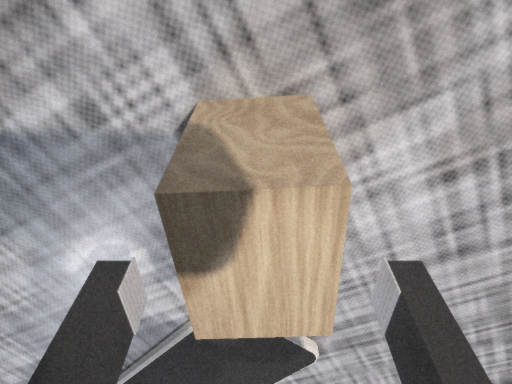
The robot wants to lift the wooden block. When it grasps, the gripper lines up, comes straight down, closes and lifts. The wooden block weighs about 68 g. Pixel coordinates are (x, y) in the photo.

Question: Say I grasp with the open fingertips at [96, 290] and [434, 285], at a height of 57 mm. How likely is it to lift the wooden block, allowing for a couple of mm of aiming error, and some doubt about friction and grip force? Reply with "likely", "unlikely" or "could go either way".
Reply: could go either way
